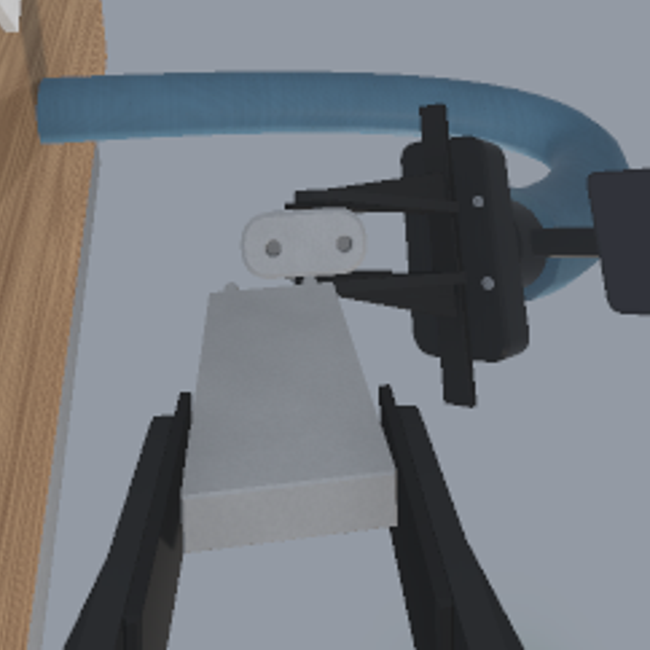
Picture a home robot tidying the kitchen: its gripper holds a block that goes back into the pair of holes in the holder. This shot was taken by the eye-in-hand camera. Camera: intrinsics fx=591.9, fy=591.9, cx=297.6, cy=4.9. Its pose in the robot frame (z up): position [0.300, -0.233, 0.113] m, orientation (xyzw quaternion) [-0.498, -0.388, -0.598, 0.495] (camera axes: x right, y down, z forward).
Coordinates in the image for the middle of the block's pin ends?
(270, 285)
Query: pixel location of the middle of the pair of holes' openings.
(308, 246)
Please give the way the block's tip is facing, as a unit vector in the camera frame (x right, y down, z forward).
[-0.09, 0.04, 1.00]
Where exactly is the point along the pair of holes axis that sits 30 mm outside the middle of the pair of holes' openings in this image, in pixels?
(309, 254)
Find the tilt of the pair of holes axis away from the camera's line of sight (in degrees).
3.9
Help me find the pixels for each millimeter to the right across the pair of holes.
3.2
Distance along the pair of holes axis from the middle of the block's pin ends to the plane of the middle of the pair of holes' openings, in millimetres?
Unclear from nearly end-on: about 5 to 26 mm. A look from the side would help.
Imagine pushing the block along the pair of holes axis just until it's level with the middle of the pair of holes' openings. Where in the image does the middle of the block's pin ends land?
(273, 279)
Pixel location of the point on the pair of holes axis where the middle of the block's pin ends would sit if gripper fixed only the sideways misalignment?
(309, 249)
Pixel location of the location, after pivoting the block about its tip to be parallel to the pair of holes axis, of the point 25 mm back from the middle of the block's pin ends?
(265, 299)
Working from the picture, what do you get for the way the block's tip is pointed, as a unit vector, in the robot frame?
[0.25, 0.96, 0.12]
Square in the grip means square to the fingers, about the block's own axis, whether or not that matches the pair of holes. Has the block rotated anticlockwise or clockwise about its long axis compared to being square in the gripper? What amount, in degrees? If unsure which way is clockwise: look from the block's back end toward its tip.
1.9° anticlockwise
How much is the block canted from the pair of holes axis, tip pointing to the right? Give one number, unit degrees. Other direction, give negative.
-5.4
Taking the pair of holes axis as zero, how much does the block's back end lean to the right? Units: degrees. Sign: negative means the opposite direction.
+5.4
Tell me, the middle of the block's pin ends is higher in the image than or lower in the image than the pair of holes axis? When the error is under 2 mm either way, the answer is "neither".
Lower
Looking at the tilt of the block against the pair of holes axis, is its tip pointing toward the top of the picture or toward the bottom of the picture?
Up
